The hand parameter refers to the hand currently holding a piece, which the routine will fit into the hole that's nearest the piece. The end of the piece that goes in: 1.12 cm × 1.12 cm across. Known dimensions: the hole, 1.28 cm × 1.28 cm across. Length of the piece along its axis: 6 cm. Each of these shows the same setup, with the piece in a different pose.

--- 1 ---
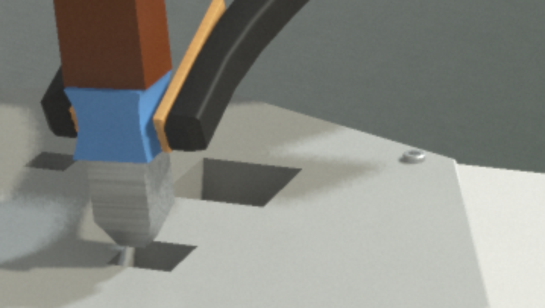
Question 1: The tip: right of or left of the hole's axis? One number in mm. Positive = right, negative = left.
-2.5
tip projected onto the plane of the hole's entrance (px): [138, 253]
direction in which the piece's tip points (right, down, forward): [0.04, 0.94, 0.34]

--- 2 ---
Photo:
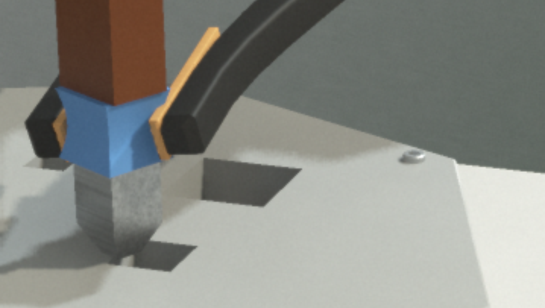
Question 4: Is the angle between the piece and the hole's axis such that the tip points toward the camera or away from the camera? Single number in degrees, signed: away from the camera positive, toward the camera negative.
0
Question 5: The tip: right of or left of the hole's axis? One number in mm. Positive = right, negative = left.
-5.7
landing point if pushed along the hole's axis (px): [121, 252]
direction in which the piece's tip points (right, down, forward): [-0.02, 0.94, 0.34]
